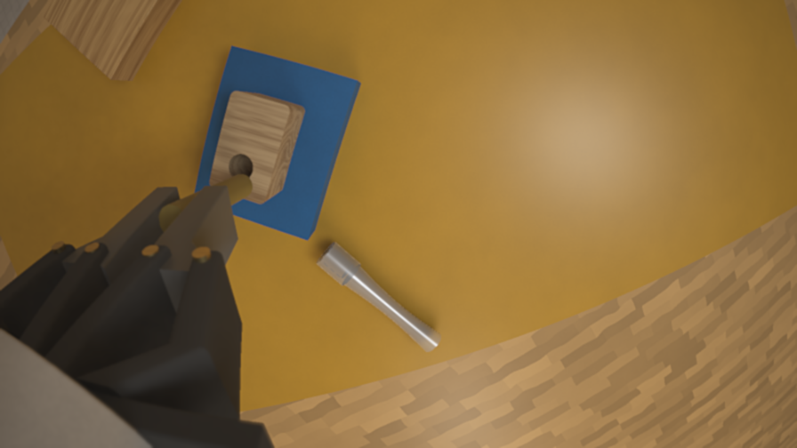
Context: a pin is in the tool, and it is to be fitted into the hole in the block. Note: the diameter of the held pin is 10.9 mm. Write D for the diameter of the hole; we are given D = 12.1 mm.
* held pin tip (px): (241, 185)
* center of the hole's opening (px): (240, 167)
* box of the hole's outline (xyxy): [228, 154, 253, 180]
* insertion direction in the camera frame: [0.01, -0.27, 0.96]
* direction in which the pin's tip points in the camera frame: [0.03, -0.27, 0.96]
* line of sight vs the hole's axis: 23.3°
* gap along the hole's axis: 0.3 mm
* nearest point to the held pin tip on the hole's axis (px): (240, 167)
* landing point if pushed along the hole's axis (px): (241, 185)
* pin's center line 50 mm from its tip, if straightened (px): (189, 212)

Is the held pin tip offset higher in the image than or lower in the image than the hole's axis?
lower

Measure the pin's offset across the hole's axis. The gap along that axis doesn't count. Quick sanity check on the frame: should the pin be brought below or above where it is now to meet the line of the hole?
Above

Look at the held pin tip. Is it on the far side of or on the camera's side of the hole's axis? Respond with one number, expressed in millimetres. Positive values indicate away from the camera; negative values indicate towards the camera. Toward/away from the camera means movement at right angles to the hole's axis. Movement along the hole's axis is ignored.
3.0
